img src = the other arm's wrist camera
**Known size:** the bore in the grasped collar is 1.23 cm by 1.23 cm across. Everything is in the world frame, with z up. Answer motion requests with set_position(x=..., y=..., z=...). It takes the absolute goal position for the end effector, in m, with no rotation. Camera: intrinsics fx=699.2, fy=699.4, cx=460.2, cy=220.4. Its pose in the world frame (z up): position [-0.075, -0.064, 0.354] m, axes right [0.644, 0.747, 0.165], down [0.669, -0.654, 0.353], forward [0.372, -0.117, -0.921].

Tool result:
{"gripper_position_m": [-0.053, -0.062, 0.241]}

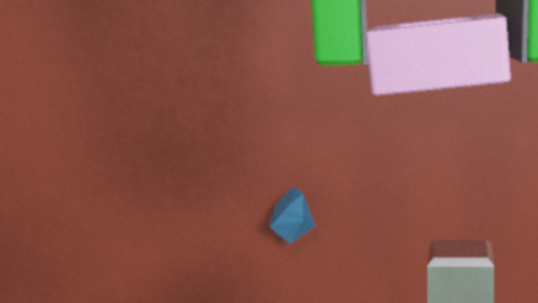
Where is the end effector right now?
[-0.053, -0.062, 0.241]

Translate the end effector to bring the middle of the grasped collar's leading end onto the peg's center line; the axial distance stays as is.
set_position(x=-0.051, y=-0.059, z=0.238)

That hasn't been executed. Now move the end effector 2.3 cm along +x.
set_position(x=-0.030, y=-0.062, z=0.241)
